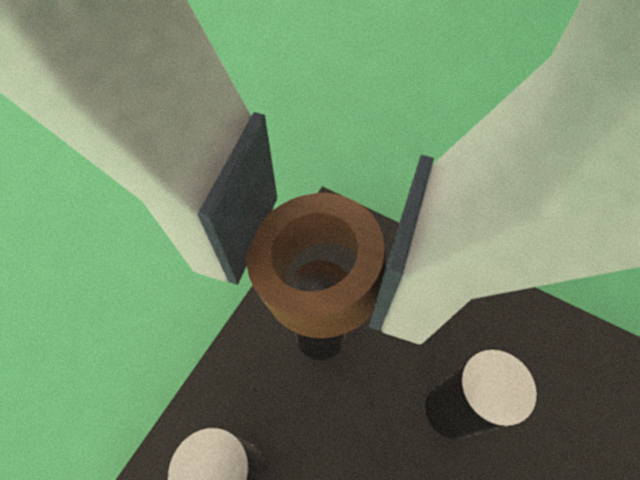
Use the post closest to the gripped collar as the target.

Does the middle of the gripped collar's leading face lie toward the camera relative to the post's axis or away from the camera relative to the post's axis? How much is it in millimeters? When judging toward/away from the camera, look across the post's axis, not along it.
away, 2.0 mm

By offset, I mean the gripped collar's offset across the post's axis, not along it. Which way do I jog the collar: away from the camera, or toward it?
toward

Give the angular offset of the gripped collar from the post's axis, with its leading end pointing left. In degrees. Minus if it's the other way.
-10
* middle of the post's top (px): [320, 289]
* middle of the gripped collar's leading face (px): [324, 277]
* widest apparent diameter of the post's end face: 65 px
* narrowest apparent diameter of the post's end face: 60 px
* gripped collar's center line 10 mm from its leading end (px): [317, 258]
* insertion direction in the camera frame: [0.00, 0.48, 0.88]
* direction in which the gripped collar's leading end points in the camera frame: [0.17, 0.49, 0.86]
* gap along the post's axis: 2.5 mm
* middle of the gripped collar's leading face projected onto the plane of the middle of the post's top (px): [324, 281]
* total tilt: 10 degrees
